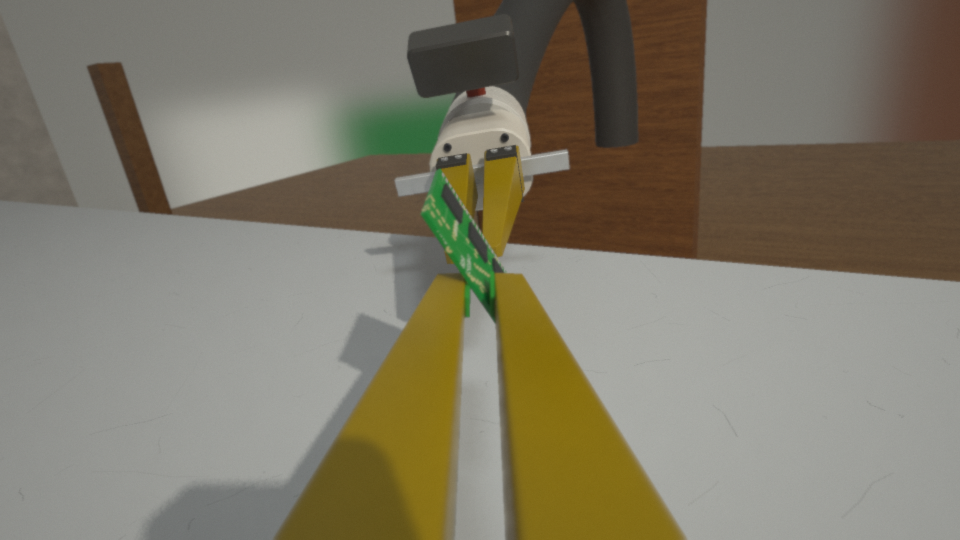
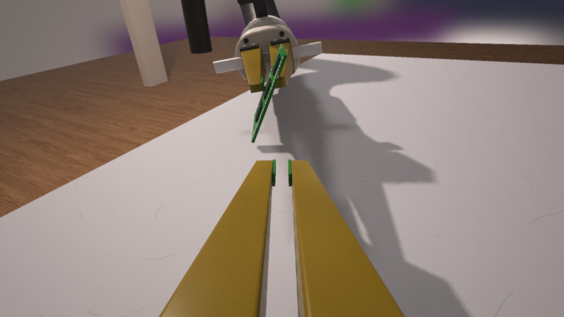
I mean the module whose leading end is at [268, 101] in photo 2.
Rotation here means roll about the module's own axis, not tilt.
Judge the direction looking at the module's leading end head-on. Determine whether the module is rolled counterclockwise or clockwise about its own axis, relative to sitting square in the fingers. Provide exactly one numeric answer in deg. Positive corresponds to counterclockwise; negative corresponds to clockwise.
-31
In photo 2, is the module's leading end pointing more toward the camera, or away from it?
toward
